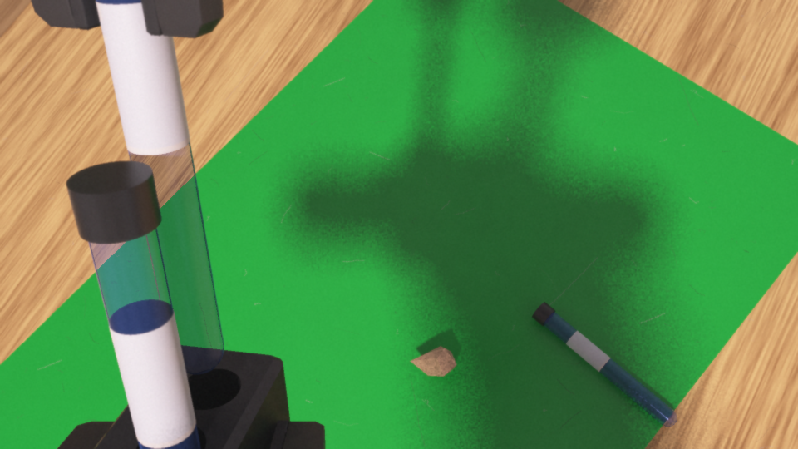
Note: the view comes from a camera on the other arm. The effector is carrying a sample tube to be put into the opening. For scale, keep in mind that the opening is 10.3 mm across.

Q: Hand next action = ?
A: It's lined up and straight, so guide it straight in.
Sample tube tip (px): [201, 368]
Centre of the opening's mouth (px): [209, 388]
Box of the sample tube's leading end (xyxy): [189, 360, 213, 375]
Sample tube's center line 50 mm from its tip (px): [143, 62]
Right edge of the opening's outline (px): [240, 381]
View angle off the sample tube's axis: 53 degrees
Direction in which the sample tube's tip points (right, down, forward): [0.03, 0.88, 0.47]
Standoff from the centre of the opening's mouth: 4 mm
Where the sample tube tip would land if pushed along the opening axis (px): [205, 388]
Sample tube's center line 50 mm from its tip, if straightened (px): [143, 61]
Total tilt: 0 degrees
